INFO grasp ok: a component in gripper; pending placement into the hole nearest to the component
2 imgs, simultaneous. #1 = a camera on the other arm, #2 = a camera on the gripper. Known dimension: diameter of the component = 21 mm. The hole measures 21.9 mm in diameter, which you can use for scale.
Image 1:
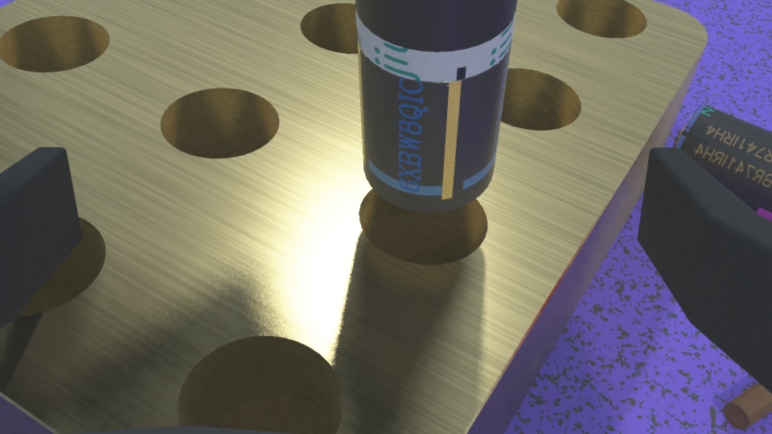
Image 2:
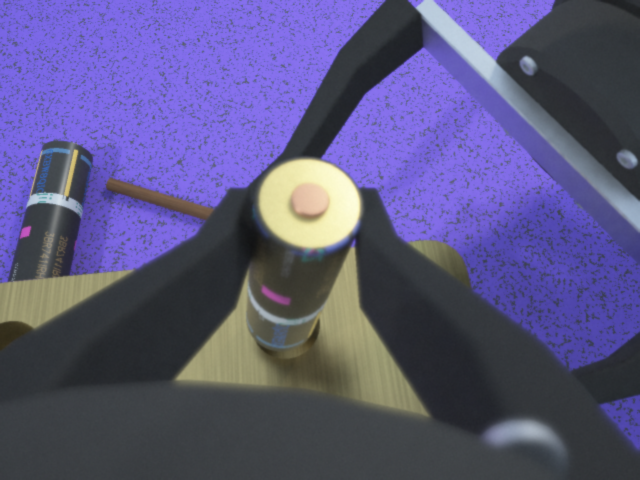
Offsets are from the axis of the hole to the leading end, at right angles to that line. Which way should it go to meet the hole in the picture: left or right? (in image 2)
Right
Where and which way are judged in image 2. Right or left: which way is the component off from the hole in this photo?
It's off to the left.
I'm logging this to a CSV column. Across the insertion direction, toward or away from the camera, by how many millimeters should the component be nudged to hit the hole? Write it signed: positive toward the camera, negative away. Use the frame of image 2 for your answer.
-0.8
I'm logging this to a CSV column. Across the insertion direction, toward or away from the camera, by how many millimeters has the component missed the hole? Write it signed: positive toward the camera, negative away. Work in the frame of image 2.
0.8
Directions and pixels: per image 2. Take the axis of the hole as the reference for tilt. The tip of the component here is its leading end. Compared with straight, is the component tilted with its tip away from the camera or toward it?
It's tilted with its tip away from the camera.
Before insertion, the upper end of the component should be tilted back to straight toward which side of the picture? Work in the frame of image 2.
Left
